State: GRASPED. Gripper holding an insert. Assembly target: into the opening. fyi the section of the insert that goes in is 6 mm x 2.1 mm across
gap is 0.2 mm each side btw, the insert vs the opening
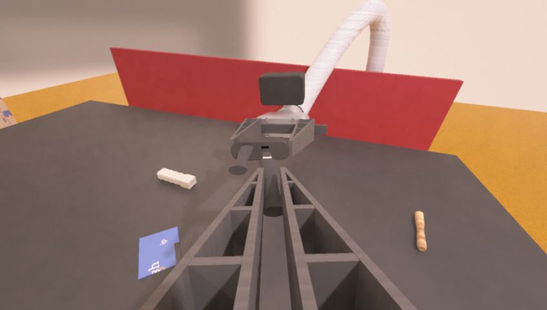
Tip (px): (266, 153)
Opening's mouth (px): (265, 147)
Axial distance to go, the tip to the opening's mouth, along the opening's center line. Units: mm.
Can't tell exactly from nearly end-on: roughly 8 to 26 mm. A look from the side would settle it.
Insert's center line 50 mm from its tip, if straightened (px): (264, 180)
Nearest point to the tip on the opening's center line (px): (264, 153)
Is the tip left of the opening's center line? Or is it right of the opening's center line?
Right
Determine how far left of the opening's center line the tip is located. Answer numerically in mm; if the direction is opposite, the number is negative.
-1
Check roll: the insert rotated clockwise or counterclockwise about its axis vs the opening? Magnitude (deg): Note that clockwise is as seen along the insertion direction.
Unclear from this view: somewhere between 13 deg clockwise and 19 deg counterclockwise. A closer look or another angle would help.
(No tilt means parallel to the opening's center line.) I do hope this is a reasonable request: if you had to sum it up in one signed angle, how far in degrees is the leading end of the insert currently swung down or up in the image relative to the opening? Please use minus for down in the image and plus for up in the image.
+8°
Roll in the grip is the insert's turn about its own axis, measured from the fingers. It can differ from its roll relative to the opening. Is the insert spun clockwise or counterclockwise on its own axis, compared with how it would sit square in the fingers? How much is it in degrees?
Unclear from this view: probably between 23 deg clockwise and 9 deg counterclockwise. A closer look or another angle would help.
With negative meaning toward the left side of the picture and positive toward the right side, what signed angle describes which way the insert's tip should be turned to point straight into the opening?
+4°
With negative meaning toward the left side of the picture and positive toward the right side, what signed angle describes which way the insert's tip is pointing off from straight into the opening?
-4°
